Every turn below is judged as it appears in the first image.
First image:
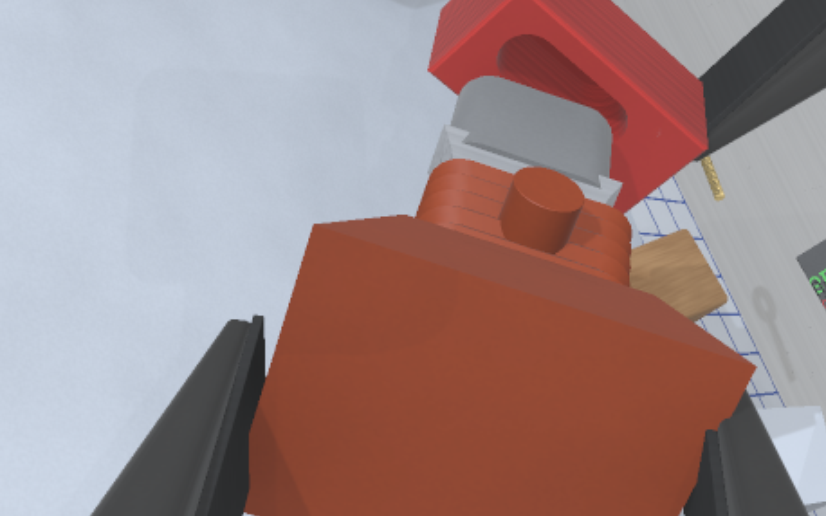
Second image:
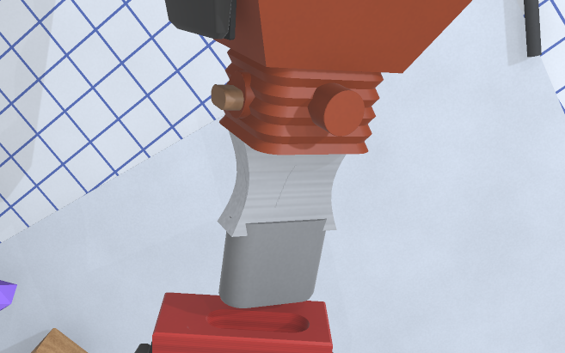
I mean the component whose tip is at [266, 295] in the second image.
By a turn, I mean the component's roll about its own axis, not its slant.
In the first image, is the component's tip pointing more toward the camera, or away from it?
away

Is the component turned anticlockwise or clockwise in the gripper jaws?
clockwise
